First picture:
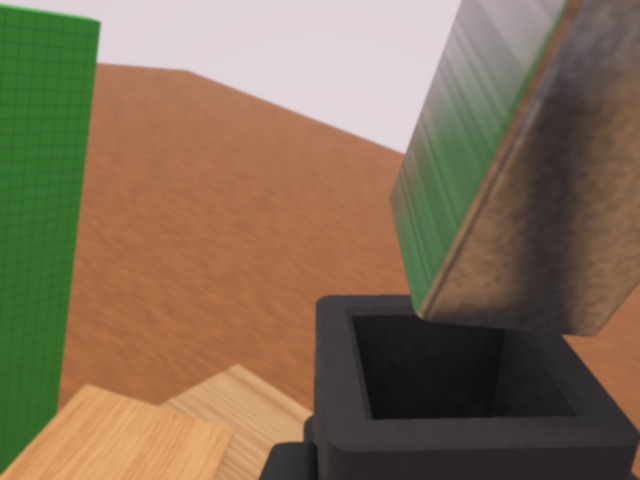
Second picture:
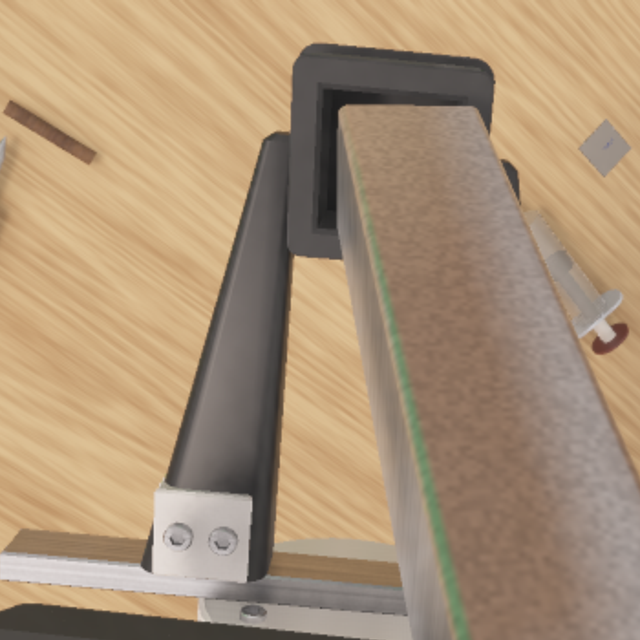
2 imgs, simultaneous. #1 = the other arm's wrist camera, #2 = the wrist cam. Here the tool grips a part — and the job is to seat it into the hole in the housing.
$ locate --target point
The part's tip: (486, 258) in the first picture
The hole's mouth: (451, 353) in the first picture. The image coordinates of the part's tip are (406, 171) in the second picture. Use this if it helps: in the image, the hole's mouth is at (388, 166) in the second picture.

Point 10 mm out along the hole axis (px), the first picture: (460, 276)
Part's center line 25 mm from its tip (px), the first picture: (602, 47)
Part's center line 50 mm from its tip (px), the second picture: (469, 381)
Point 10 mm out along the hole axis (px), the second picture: (386, 174)
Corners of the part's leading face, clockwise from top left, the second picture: (338, 104), (480, 106), (468, 231), (336, 233)
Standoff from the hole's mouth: 11.8 mm
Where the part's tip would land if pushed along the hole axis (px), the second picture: (407, 162)
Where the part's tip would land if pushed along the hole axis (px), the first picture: (473, 349)
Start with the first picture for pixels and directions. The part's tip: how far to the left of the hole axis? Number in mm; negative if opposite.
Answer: -2.5
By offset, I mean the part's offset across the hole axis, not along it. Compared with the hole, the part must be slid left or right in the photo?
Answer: Left
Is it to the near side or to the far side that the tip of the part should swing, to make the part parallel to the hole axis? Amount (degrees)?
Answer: Near side, 16°
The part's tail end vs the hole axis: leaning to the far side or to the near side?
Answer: Near side
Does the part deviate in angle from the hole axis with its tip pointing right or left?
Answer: Left
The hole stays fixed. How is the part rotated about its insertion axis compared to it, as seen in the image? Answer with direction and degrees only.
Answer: counterclockwise 2 degrees
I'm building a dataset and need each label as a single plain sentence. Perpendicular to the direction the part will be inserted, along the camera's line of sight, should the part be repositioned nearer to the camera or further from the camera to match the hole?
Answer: It should be repositioned nearer to the camera.
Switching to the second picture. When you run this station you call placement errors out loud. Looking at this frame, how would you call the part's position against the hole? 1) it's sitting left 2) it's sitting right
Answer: 2
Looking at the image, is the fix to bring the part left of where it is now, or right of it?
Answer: The fix is to bring it left.
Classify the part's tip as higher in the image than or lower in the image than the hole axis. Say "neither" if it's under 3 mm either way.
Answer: neither
